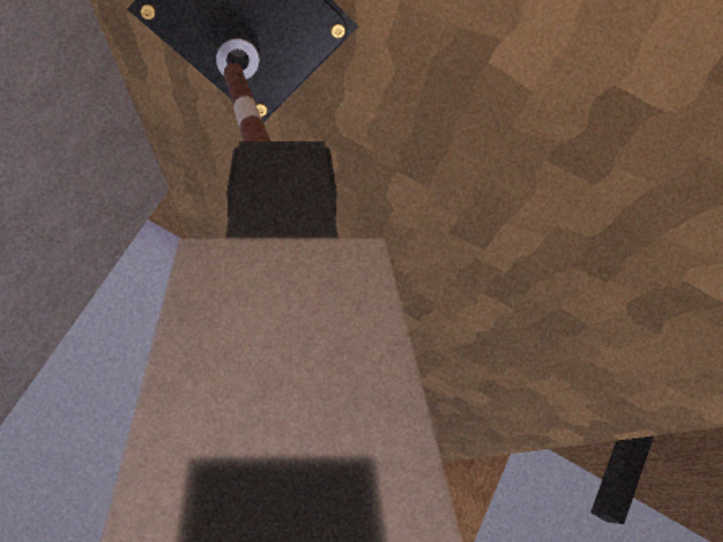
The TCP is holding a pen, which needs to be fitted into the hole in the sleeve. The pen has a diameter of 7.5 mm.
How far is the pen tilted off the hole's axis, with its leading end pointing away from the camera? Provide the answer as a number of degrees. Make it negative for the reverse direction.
3
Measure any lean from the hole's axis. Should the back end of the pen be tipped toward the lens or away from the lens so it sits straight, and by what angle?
Away from the lens, 3°
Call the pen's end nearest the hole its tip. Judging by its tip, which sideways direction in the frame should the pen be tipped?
Right
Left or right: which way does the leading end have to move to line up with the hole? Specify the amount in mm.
3.0 mm right
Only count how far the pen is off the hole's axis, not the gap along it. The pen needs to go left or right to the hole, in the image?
Right
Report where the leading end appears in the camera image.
[230, 63]
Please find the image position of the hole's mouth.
[237, 60]
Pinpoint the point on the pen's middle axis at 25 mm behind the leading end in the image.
[235, 79]
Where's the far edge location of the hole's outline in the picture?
[236, 71]
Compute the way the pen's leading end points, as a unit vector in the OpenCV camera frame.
[-0.16, -0.39, 0.90]
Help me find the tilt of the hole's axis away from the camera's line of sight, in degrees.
16
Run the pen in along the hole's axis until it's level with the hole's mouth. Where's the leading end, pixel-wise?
[230, 60]
